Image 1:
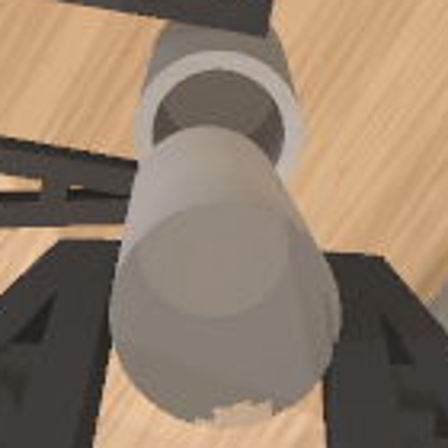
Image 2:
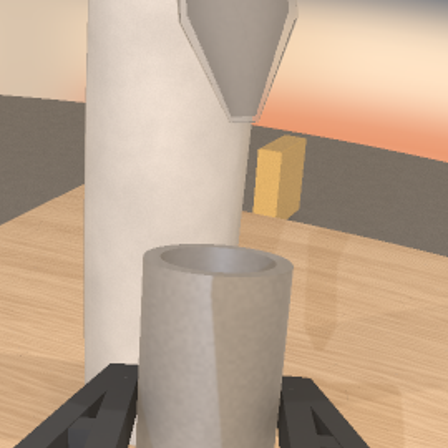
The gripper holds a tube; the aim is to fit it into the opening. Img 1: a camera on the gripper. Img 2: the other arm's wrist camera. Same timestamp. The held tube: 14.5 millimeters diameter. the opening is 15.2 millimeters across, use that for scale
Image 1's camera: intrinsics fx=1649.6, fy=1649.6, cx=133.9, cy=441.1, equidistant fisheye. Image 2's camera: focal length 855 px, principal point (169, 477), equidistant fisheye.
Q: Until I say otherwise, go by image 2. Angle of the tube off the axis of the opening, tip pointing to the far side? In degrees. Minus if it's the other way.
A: 0
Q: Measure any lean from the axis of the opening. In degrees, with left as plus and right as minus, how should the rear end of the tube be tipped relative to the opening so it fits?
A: -7°
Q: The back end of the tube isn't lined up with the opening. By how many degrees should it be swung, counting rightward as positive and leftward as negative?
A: +7°
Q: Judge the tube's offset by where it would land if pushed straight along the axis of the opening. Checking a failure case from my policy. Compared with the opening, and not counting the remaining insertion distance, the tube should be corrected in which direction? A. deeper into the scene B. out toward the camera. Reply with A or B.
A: A
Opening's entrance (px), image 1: (218, 134)
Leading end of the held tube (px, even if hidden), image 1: (204, 185)
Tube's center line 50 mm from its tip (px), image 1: (216, 264)
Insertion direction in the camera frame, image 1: [0.05, -0.38, 0.93]
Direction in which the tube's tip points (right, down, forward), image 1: [0.02, -0.27, 0.96]
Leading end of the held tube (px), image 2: (243, 122)
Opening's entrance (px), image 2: (218, 259)
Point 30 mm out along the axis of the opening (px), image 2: (233, 28)
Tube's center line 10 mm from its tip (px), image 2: (239, 43)
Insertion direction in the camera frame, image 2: [-0.05, 0.89, 0.45]
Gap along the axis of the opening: 18.1 mm
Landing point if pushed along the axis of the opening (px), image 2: (233, 262)
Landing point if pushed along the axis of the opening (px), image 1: (205, 149)
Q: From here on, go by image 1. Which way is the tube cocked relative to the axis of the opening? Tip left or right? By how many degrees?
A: Left, 1 degree
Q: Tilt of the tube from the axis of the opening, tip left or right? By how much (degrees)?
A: Left, 1 degree
